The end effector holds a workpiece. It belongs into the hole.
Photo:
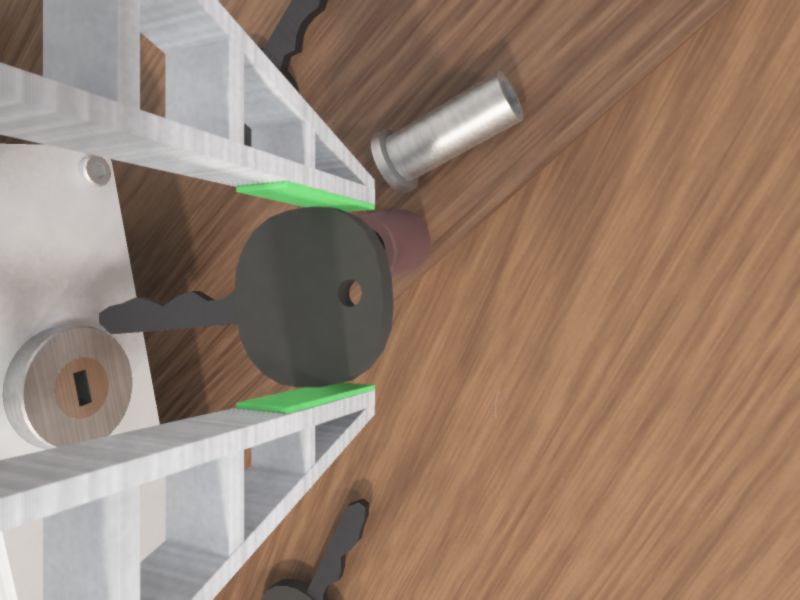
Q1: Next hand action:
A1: Swing the workpiece's back end 3° down in the image, pivoting on its tip. Twist it 11° counterclockwise, as seen from its back end. Shift the workpiece 13 mm down in the image and 5 mm away from the camera. Then guide it straight in.
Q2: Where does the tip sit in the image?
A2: (104, 318)
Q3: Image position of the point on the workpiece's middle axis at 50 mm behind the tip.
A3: (327, 295)
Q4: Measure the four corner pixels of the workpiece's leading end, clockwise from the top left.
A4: (98, 313), (108, 313), (109, 323), (99, 323)
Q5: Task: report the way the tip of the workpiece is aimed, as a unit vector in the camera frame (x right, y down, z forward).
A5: [-0.88, 0.08, 0.46]
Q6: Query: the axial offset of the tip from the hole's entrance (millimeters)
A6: 12 mm
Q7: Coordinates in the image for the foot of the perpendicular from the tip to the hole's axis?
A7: (125, 389)
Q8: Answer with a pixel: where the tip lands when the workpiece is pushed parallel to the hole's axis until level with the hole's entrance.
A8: (61, 319)
